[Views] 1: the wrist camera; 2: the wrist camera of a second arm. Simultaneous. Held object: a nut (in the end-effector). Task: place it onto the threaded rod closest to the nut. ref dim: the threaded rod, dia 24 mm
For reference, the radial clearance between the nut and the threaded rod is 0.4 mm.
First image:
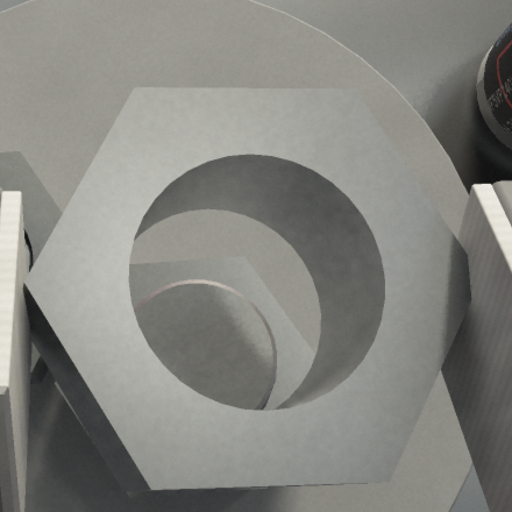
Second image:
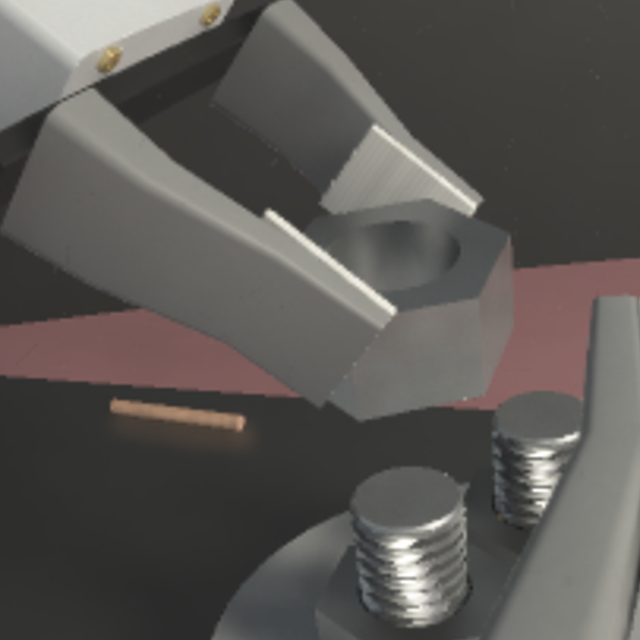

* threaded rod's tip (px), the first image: (197, 357)
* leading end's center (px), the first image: (214, 315)
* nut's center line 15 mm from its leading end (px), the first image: (245, 289)
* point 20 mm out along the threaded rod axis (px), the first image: (206, 339)
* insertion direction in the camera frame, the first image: [0.03, 0.20, 0.98]
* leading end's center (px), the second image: (400, 349)
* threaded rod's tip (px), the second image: (406, 496)
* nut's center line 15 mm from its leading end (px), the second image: (393, 280)
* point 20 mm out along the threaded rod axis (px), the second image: (399, 411)
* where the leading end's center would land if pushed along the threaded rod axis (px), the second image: (411, 496)
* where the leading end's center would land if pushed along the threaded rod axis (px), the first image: (196, 350)
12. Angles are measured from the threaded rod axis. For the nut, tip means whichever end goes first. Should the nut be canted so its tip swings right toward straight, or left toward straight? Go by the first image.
Right
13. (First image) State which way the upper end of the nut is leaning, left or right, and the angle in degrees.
Right, 8 degrees
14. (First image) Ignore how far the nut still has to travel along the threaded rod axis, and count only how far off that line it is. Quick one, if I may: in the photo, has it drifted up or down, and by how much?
Up, 1.0 mm
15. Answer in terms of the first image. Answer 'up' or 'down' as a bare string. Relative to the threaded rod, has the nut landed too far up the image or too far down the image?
up
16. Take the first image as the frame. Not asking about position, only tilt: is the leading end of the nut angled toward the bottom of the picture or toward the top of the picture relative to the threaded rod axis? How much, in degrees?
1° down
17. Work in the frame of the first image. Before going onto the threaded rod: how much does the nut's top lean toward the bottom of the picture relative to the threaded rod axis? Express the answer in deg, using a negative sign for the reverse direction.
-1
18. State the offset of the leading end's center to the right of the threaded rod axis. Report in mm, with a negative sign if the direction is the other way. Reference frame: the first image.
-0.1
